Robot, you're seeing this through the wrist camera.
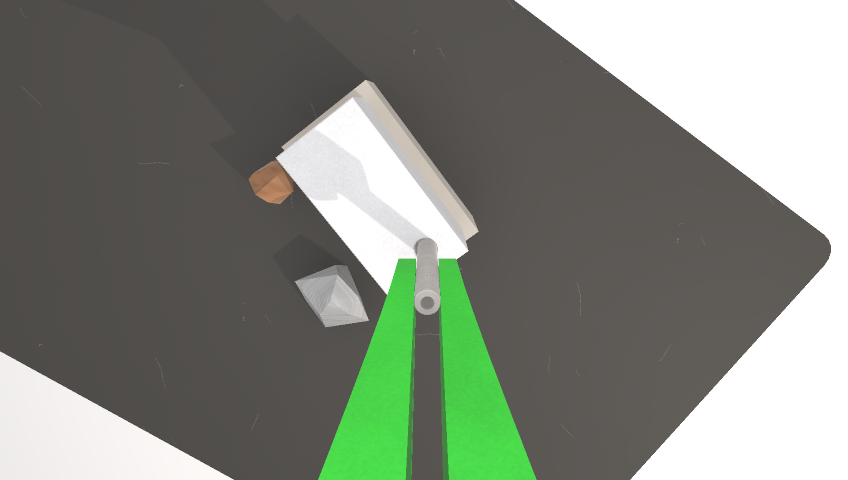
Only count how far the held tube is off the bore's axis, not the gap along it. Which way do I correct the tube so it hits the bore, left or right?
left
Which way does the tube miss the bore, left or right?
right
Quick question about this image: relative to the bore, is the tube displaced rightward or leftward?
It's displaced rightward.
